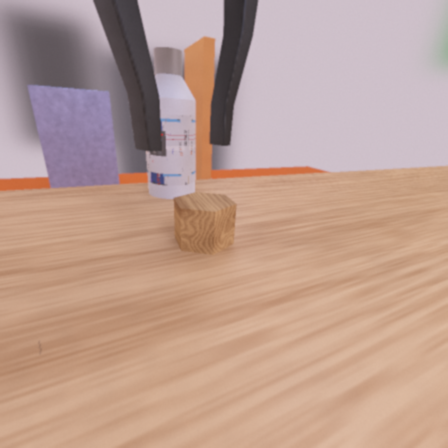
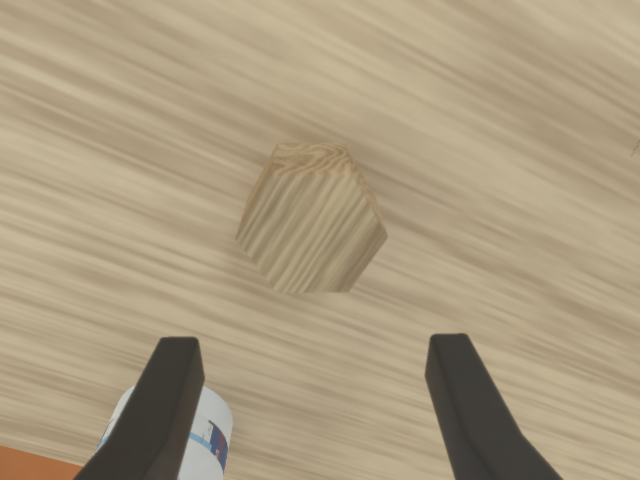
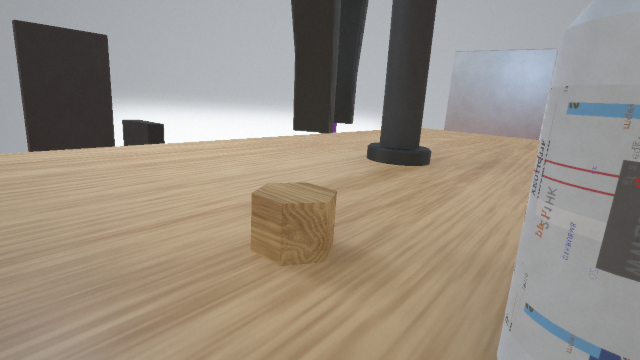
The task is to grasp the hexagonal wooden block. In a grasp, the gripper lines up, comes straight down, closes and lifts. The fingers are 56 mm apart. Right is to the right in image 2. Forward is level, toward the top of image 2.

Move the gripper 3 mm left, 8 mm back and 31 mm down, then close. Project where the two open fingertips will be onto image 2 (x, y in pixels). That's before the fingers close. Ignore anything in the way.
(214, 309) and (391, 307)

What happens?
The fingers miss it, and close on air.

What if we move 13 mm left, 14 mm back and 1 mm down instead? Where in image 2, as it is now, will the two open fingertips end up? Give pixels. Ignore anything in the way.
(159, 398) and (371, 395)

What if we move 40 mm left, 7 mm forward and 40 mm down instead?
(99, 255) and (275, 254)

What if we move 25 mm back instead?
(213, 428) and (417, 425)

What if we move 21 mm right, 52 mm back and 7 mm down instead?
(294, 468) and (470, 465)

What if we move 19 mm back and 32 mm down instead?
(229, 336) and (399, 334)

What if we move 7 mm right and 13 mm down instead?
(236, 324) and (440, 322)

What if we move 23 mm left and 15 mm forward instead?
(95, 310) and (337, 308)

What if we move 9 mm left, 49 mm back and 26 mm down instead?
(208, 413) and (369, 411)
